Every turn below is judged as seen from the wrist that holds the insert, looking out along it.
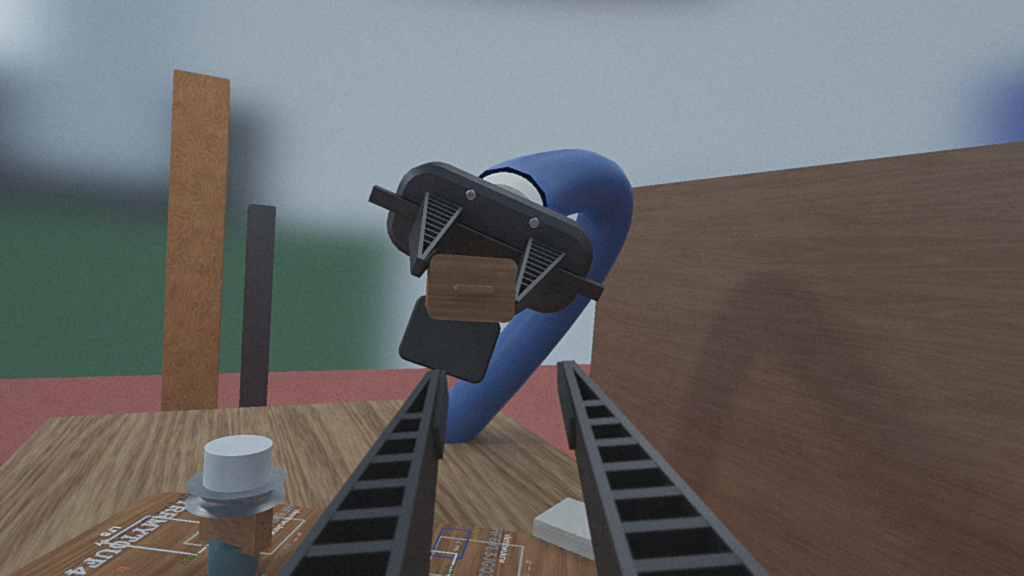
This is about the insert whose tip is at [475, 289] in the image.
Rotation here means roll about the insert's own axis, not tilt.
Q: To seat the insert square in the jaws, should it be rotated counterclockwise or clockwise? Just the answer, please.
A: counterclockwise
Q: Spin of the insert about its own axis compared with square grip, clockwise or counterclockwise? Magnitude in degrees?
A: 20 deg clockwise
